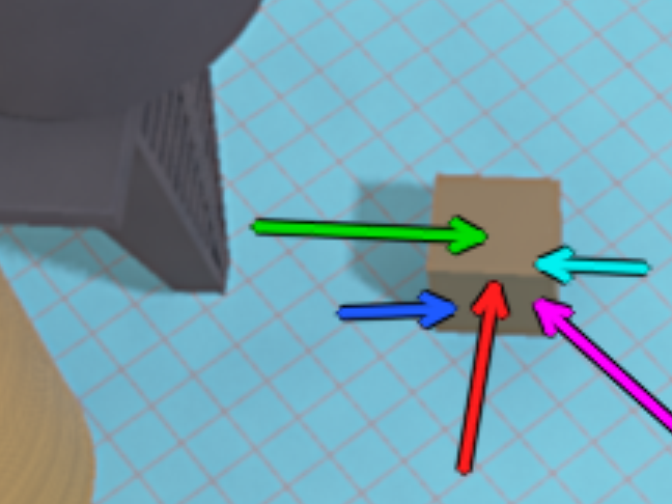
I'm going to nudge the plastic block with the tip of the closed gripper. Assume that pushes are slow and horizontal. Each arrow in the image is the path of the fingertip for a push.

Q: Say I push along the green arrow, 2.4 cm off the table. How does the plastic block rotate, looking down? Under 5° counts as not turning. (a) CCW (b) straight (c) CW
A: b
